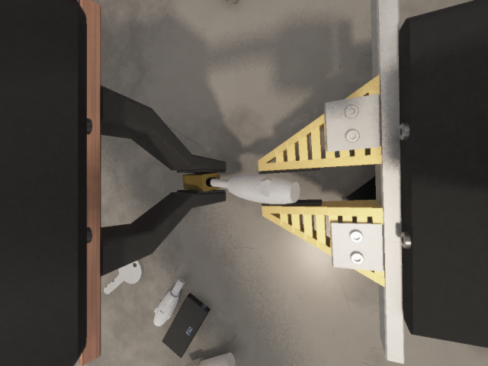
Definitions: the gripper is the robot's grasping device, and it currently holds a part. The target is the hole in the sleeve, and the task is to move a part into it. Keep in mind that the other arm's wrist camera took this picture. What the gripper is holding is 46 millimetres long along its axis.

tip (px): [214, 182]
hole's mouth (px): [211, 181]
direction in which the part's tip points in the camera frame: [-0.77, -0.08, 0.63]

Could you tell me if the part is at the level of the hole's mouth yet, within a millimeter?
yes
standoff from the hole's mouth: 1 mm
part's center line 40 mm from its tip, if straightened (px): [270, 185]
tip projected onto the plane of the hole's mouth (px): [213, 182]

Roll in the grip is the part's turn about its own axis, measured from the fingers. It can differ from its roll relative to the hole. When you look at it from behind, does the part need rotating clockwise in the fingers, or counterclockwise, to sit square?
counterclockwise

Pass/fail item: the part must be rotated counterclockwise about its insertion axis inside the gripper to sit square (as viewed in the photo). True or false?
True

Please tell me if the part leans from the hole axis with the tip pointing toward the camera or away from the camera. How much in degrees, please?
toward, 11°

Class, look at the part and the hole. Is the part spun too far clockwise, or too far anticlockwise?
clockwise

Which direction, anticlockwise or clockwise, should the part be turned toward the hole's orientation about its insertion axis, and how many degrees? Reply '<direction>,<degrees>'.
anticlockwise,16

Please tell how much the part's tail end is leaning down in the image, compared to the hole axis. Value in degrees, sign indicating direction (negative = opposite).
+3

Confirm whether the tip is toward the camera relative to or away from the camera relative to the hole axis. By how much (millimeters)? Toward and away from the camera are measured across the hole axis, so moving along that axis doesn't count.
away, 1 mm
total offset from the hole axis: 1 mm
